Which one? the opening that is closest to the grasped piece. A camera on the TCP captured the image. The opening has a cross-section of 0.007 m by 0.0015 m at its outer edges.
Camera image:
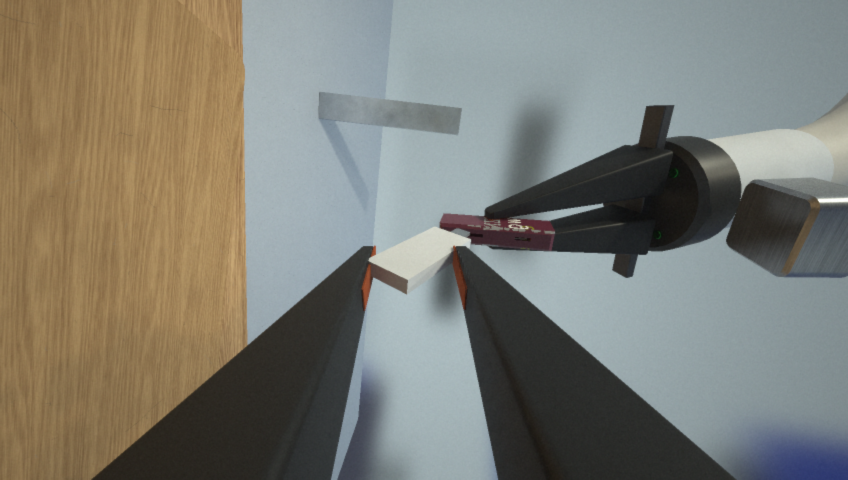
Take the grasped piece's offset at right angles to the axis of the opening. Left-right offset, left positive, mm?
5.2 mm

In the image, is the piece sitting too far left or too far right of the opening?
Left

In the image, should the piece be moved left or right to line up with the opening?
Right

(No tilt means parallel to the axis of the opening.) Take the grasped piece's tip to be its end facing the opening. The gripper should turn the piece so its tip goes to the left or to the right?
So the tip goes to the left.

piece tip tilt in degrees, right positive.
24

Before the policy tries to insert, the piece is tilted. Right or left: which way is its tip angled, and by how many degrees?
Right, 24 degrees

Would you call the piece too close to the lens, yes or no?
Yes

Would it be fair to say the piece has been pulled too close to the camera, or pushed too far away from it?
pulled
